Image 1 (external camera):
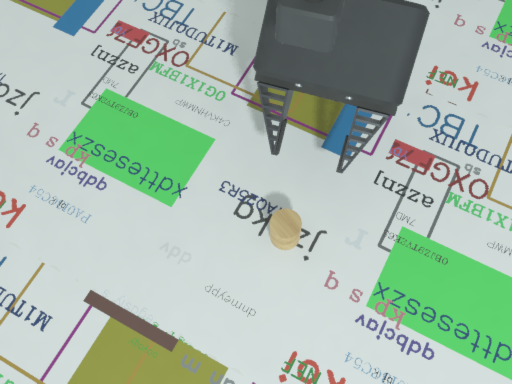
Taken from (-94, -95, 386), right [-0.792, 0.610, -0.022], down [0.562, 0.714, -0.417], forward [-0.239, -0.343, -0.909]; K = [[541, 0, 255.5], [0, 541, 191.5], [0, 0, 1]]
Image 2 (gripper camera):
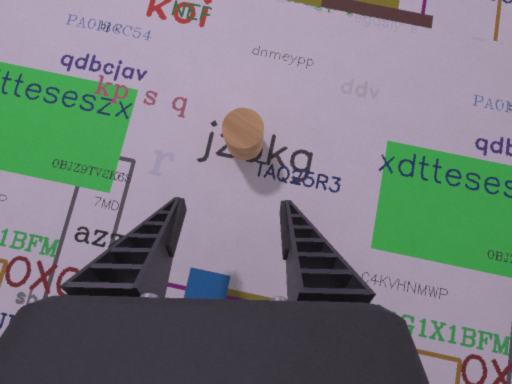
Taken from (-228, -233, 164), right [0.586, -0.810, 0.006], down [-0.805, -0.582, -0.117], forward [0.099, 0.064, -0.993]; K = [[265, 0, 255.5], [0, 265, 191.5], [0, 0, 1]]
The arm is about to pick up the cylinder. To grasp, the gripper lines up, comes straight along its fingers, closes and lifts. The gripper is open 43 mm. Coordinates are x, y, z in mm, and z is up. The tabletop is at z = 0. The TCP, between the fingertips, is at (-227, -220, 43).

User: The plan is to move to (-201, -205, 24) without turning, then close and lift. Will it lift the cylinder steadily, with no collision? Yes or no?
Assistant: No

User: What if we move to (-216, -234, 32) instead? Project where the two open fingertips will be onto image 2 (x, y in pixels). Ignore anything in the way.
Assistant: (226, 204) and (313, 206)

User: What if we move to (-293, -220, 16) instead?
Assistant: (121, 309) and (202, 311)

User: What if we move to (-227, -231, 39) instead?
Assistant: (206, 217) and (298, 220)

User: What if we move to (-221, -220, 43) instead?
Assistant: (193, 194) and (286, 196)

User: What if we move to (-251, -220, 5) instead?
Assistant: (177, 241) and (250, 243)

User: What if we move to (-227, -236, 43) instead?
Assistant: (213, 224) and (308, 226)
